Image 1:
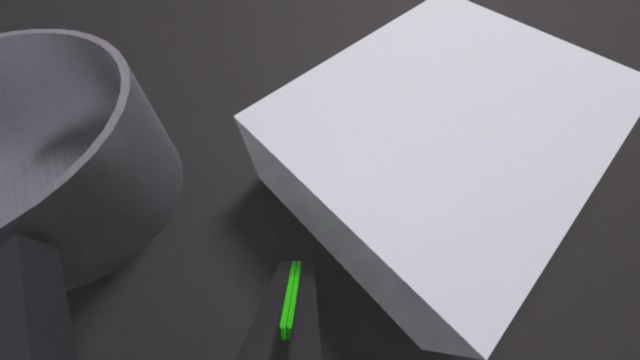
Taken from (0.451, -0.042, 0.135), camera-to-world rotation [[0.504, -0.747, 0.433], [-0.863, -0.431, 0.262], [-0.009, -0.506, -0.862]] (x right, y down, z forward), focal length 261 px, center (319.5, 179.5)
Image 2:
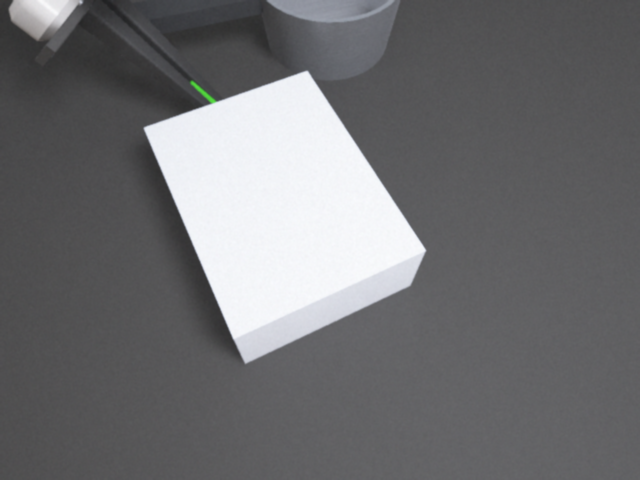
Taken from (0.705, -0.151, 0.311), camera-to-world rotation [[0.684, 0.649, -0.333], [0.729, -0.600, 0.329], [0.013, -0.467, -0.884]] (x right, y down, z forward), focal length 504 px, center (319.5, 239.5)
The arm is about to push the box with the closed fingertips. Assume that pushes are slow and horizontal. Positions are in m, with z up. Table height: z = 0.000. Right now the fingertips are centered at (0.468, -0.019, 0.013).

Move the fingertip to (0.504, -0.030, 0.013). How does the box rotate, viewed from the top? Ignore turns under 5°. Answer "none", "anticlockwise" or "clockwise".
none
